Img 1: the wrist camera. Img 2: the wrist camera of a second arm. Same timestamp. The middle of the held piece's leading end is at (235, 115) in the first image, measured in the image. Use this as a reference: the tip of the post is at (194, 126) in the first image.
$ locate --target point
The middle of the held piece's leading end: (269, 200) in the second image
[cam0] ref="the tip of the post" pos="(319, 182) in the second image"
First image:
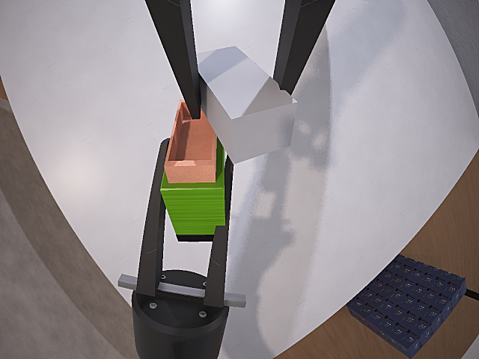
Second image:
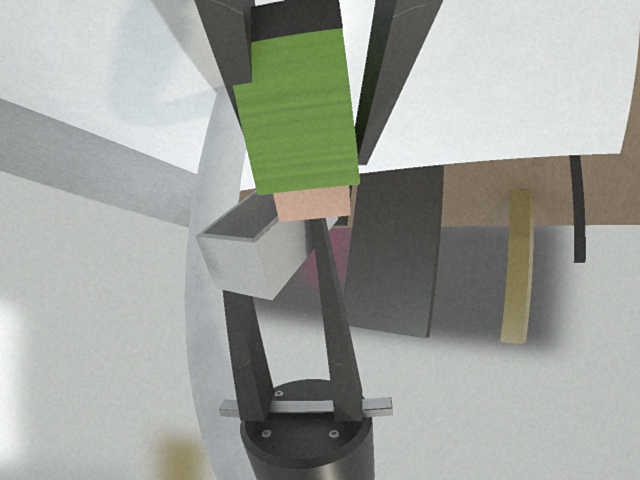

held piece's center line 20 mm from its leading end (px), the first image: (234, 82)
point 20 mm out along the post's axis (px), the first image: (190, 94)
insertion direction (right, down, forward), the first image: [-0.02, 0.66, 0.75]
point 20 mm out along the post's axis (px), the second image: (326, 226)
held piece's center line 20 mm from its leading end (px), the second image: (279, 241)
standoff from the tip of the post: 5.8 mm
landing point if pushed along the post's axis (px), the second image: (266, 187)
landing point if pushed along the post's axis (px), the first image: (234, 124)
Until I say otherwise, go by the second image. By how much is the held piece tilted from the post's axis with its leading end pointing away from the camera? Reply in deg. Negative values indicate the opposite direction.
3
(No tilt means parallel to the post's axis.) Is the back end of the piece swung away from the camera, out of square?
No
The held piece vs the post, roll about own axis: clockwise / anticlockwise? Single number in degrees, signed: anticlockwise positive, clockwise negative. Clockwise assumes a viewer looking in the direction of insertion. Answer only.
22
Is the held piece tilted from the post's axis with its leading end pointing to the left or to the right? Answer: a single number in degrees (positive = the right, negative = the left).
-1
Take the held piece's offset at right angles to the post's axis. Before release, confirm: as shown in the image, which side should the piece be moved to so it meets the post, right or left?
Right
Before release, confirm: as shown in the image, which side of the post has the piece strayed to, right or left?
Left
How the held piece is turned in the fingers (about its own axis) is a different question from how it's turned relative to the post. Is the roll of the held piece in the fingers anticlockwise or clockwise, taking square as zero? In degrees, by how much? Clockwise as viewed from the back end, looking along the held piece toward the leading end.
anticlockwise, 22°
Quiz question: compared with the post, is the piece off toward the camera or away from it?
Away from it
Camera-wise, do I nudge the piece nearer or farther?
nearer
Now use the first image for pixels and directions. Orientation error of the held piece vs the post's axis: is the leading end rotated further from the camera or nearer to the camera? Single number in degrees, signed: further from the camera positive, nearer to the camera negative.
2
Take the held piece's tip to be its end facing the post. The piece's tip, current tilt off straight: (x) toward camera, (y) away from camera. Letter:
y
